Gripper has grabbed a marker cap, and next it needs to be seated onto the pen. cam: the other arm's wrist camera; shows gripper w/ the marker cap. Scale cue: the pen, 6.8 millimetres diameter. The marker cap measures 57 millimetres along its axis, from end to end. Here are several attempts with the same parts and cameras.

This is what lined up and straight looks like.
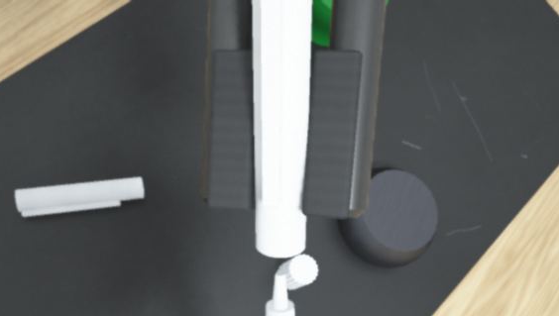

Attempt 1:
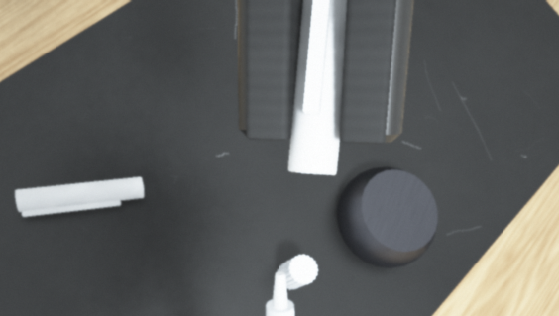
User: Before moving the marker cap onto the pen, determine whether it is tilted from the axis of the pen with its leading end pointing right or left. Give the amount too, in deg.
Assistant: left, 4°
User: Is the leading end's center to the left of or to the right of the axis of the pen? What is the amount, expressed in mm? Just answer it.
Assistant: right, 6.3 mm
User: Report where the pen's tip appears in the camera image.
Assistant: (280, 274)
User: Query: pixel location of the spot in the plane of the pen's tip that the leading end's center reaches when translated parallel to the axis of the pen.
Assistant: (309, 256)
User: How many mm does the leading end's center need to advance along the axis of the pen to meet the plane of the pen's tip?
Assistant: 19.7 mm

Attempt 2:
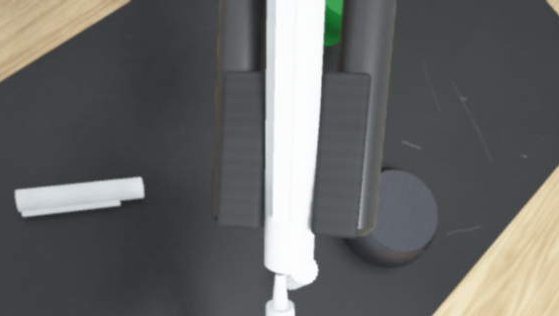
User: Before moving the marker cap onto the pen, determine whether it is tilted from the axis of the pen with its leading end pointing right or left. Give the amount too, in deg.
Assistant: left, 1°
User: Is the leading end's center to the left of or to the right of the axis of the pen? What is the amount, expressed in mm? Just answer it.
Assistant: right, 1.7 mm
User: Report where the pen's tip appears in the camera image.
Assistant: (280, 274)
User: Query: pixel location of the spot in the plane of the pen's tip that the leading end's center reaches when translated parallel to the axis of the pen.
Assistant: (288, 275)
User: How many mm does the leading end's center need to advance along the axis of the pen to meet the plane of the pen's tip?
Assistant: 2.6 mm
